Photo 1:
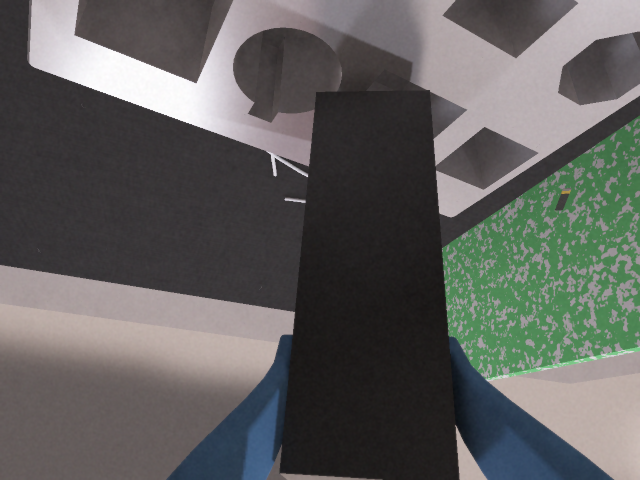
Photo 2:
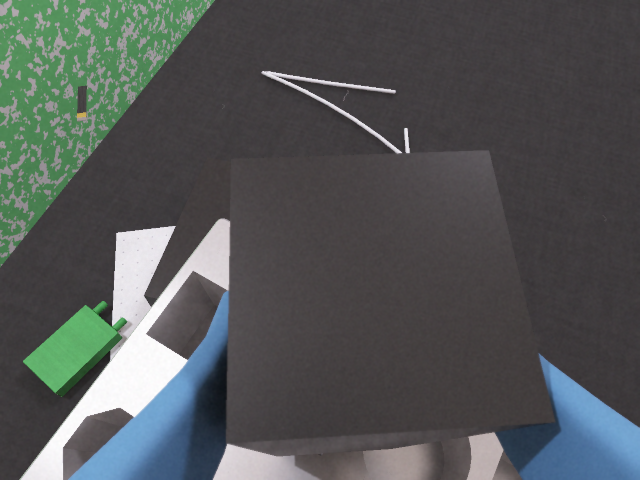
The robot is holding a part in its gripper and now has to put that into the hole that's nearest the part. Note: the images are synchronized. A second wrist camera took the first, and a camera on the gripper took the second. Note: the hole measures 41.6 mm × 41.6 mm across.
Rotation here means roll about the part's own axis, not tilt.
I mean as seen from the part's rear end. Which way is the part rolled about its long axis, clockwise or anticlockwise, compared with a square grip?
Anticlockwise

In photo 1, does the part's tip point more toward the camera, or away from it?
Away

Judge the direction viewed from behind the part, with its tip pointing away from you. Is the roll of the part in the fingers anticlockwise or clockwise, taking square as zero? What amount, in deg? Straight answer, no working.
Anticlockwise, 3°
